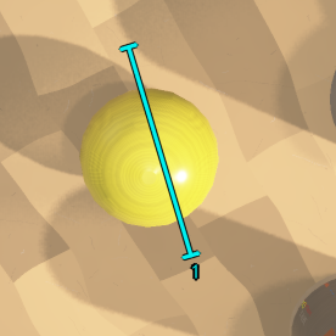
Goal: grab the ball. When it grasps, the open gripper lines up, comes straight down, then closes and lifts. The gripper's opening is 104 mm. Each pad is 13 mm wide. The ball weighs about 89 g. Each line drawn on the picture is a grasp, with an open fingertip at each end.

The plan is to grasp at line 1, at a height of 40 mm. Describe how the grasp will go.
It's held firmly, and lifts cleanly.
